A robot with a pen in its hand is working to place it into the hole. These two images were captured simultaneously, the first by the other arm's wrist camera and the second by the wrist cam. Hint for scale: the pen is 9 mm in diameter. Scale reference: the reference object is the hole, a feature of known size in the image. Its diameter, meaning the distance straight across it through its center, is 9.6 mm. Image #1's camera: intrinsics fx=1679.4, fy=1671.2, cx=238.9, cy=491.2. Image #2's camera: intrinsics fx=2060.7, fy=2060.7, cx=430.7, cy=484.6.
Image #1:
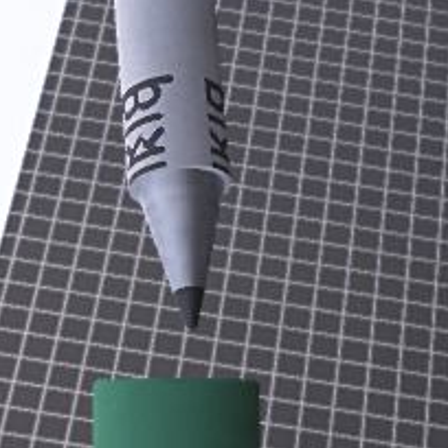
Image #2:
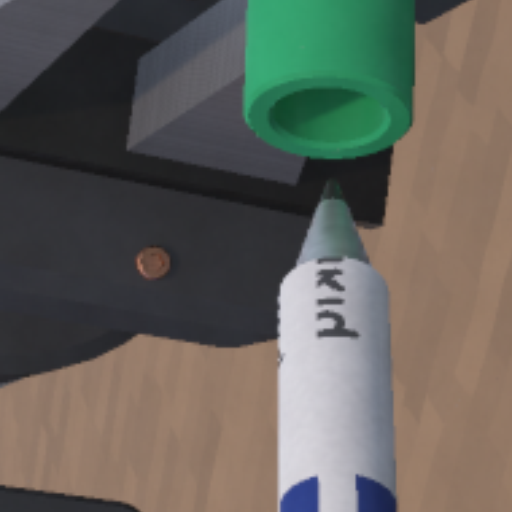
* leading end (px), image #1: (192, 327)
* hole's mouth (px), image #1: (176, 379)
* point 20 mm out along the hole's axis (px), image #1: (175, 148)
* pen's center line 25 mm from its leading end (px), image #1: (169, 62)
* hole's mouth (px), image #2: (329, 119)
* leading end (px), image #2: (332, 182)
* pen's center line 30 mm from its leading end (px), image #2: (337, 458)
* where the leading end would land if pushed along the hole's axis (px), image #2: (333, 137)
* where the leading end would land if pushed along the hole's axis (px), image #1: (192, 379)

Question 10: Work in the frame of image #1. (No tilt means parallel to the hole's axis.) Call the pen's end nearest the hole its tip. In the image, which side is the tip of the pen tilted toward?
Right

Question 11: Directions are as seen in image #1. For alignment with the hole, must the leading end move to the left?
yes

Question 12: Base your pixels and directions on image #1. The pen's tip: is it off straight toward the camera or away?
Toward, by 17°.

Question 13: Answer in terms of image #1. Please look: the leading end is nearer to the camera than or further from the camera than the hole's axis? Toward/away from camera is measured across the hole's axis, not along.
nearer

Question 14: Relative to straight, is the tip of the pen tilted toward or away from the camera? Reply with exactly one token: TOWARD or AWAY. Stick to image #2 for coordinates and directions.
AWAY

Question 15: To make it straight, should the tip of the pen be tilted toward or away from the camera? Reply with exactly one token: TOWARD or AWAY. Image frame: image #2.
TOWARD
